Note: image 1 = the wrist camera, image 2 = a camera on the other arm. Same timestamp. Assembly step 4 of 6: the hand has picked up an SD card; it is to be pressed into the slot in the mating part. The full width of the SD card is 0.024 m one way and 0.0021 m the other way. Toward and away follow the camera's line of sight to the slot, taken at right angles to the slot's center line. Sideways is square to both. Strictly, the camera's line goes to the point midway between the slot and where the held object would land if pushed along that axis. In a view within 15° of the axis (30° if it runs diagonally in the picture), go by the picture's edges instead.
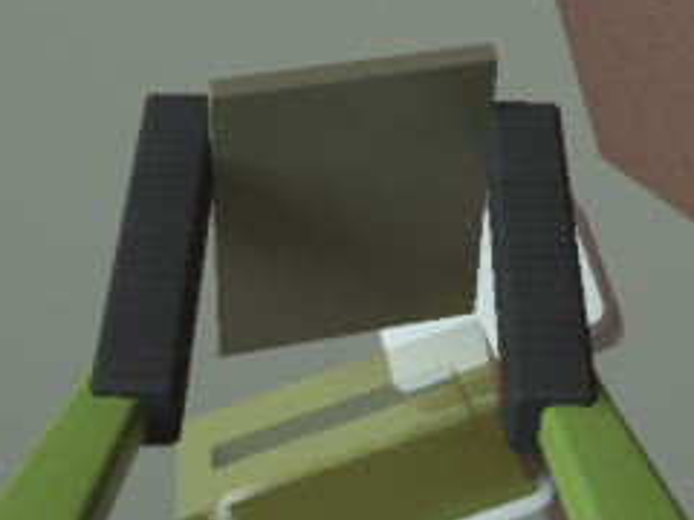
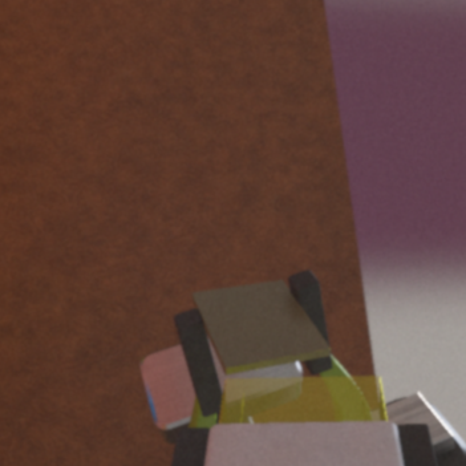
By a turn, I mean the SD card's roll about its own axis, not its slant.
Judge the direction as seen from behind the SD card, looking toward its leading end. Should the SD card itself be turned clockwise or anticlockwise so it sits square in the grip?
Clockwise
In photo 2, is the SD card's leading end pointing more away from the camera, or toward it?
Toward
